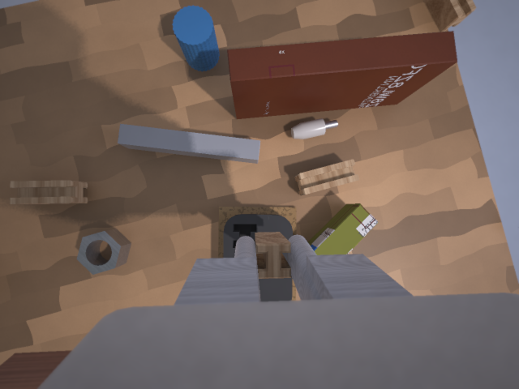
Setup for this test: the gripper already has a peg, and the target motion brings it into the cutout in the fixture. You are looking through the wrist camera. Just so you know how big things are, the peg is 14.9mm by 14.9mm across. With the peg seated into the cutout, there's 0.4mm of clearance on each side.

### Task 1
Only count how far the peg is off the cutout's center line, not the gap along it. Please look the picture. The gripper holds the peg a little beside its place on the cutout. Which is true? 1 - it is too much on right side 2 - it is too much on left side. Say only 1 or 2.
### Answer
1
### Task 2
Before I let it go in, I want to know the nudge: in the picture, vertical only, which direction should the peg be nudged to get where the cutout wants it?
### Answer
Up
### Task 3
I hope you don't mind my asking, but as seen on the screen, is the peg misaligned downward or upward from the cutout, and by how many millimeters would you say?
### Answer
Downward, 3.3 mm
